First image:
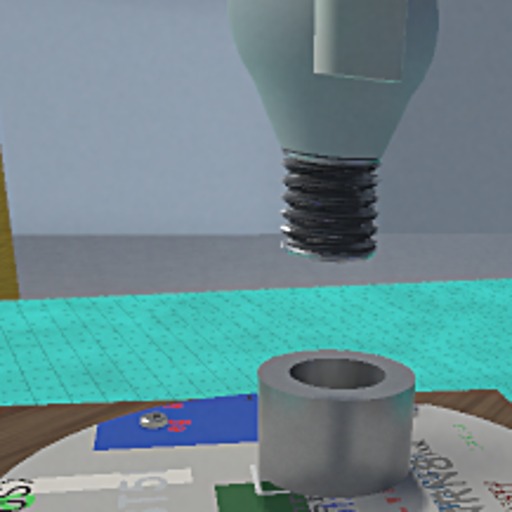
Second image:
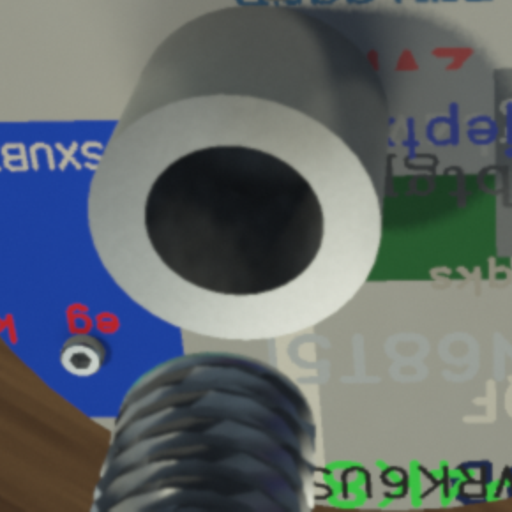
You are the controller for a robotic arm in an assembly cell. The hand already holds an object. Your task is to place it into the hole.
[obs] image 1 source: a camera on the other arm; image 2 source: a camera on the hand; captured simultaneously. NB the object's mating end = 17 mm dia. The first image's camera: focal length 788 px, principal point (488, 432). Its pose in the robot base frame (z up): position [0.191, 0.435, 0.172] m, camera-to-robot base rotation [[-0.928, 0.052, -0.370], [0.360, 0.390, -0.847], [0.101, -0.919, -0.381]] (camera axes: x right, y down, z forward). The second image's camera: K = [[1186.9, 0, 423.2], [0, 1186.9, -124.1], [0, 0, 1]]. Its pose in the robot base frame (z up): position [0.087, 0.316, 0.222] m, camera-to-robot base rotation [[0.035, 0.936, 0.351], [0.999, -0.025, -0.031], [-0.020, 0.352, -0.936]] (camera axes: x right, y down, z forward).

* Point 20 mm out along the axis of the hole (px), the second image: (194, 368)
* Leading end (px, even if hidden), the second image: (217, 424)
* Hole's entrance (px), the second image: (234, 222)
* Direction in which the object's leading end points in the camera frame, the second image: [-0.03, -0.36, 0.93]
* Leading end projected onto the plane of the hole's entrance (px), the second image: (259, 244)
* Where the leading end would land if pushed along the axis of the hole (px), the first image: (326, 377)
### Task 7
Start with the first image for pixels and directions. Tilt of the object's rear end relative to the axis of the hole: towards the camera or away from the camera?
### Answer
Towards
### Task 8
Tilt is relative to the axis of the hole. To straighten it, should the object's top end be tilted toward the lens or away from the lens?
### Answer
Away from the lens, 3 degrees.
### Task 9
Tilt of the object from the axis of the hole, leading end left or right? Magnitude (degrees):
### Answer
0 degrees
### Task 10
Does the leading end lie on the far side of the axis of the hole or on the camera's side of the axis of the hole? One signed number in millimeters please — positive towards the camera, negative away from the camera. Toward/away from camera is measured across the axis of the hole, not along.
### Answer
2.8
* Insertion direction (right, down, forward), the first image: [-0.10, 0.92, 0.38]
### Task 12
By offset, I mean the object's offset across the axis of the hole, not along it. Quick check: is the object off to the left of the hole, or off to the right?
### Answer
It's off to the left.
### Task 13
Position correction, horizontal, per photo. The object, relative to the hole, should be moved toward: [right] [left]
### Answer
Right
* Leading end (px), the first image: (329, 251)
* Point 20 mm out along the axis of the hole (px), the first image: (341, 268)
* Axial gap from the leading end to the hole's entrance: 23.5 mm
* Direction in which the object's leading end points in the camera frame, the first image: [-0.11, 0.90, 0.43]
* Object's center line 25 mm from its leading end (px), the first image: (333, 98)
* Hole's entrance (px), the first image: (338, 372)
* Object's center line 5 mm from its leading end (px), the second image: (209, 474)
